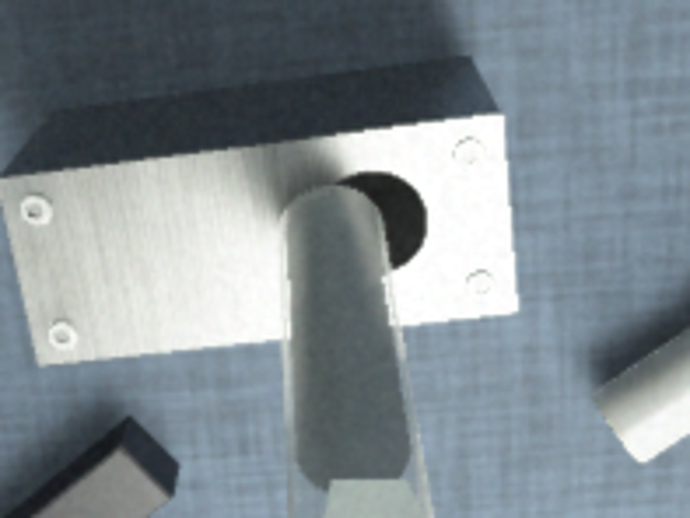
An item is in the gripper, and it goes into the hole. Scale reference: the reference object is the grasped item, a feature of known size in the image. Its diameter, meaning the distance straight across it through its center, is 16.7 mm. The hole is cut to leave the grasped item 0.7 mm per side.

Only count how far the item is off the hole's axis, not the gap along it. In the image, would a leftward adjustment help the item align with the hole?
No

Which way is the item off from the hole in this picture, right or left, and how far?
Left, 6.8 mm

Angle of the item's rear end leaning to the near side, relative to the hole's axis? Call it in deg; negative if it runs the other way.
-11.2

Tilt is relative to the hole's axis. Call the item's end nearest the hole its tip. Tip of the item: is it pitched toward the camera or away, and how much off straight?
Toward, 11.2°

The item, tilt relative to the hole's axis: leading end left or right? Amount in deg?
Left, 2.0°
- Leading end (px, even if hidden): [330, 228]
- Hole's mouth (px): [373, 223]
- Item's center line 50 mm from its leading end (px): [350, 425]
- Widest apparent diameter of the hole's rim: 113 px
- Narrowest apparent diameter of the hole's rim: 106 px
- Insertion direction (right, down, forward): [0.05, -0.37, 0.93]
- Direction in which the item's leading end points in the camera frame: [-0.01, -0.54, 0.84]
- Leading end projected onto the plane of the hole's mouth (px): [330, 223]
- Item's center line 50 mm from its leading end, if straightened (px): [332, 359]
